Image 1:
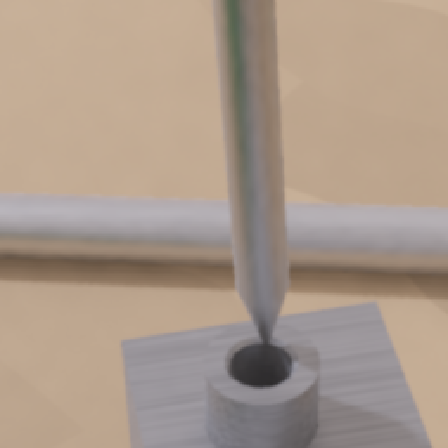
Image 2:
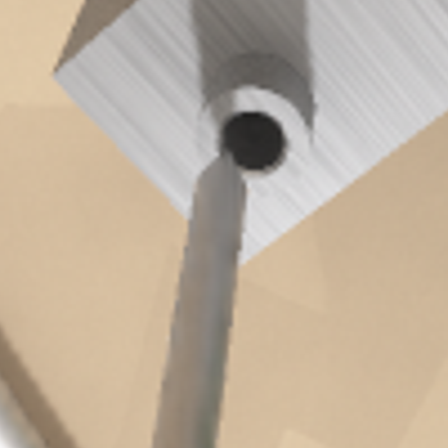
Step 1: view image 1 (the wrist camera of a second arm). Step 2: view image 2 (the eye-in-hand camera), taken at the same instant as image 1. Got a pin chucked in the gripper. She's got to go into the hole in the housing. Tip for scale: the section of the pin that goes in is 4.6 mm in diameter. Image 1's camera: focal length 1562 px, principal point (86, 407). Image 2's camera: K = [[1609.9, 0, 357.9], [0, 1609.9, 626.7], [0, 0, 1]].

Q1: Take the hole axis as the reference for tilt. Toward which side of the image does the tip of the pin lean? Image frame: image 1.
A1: Right

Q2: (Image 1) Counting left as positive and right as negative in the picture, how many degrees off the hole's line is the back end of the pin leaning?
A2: 3°

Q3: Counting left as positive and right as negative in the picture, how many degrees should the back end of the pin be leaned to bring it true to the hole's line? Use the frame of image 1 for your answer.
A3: -3°

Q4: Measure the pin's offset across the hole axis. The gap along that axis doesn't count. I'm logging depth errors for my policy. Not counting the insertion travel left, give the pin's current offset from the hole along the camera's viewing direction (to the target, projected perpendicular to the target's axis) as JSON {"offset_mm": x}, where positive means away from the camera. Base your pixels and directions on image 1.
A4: {"offset_mm": 2.4}

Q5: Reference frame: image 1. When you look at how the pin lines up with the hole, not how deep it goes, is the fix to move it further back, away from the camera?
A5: No

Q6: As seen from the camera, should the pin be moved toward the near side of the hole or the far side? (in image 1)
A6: near
